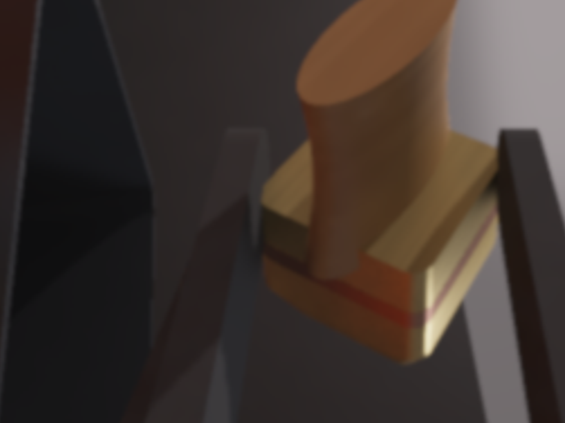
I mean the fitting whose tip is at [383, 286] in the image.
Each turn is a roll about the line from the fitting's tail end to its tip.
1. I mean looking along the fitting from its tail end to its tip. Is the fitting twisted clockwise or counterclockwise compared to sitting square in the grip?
Clockwise
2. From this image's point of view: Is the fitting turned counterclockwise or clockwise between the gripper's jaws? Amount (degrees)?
Clockwise, 30°
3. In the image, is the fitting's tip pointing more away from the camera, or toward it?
Away
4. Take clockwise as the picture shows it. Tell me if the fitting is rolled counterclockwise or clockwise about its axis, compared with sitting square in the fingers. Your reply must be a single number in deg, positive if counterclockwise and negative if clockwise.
-30
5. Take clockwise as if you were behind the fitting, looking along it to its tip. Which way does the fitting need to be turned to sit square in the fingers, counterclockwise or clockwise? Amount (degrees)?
Counterclockwise, 30°
